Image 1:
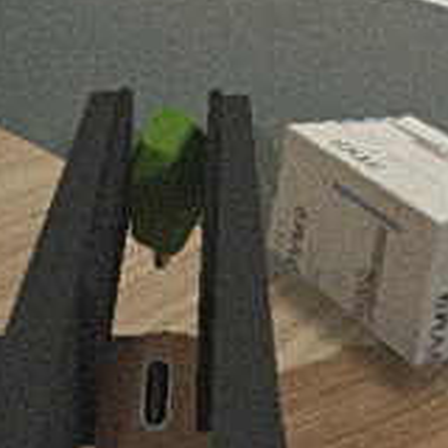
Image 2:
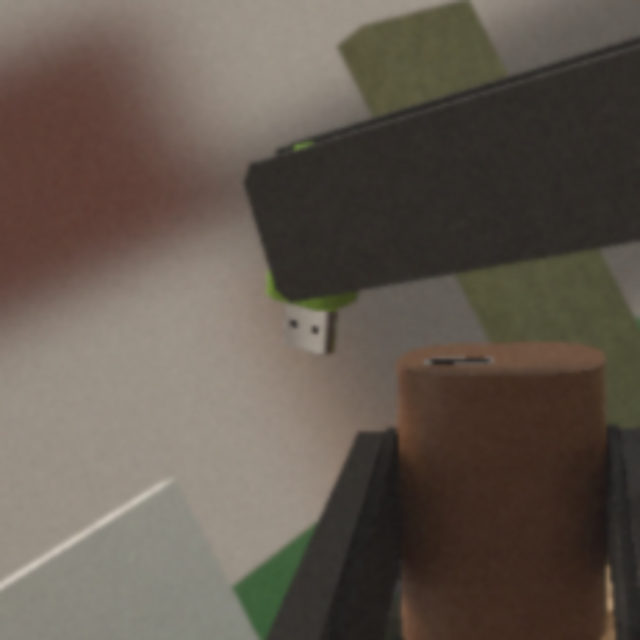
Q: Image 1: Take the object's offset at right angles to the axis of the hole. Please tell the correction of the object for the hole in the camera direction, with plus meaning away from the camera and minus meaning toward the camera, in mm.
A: -21 mm
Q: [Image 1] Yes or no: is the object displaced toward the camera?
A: No
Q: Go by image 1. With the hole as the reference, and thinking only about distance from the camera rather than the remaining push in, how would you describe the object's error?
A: Further from the camera than the target
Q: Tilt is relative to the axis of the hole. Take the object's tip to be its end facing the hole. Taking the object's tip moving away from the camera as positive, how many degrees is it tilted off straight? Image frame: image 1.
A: 8°
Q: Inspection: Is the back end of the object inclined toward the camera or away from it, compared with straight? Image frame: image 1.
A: The back end is inclined 8° toward the camera.
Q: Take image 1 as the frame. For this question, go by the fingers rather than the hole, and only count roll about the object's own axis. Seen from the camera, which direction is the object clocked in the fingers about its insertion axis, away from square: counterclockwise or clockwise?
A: clockwise
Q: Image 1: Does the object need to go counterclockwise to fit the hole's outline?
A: Yes
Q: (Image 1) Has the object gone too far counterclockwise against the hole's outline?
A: No
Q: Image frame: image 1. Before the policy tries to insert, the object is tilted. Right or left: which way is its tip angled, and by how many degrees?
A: Right, 5 degrees
